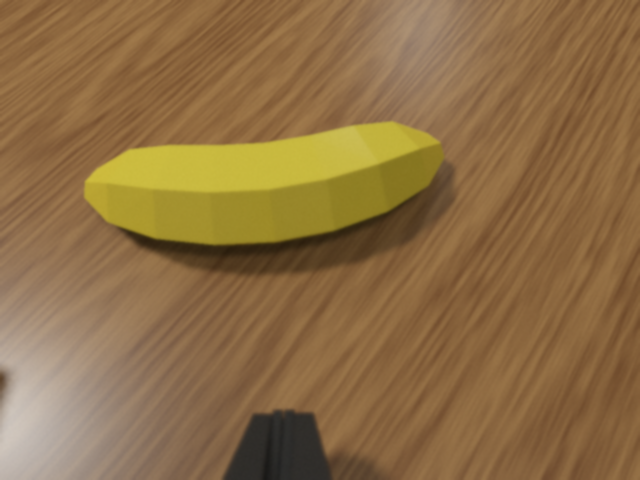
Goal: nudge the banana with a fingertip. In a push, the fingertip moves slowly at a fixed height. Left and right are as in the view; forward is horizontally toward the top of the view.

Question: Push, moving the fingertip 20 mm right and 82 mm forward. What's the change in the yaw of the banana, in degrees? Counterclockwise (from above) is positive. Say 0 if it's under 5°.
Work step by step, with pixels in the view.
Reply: The push goes from (285, 443) to (370, 115).
In the view, it goes mostly up.
The center of mass is at (269, 186). Projected to the push's height, it's at (268, 182).
The push's line passes right of the center of mass.
Pushing up, right of the center of mass, turns it counterclockwise.
Answer: 34

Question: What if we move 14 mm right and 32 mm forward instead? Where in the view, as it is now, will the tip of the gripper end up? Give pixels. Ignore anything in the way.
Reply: (354, 290)
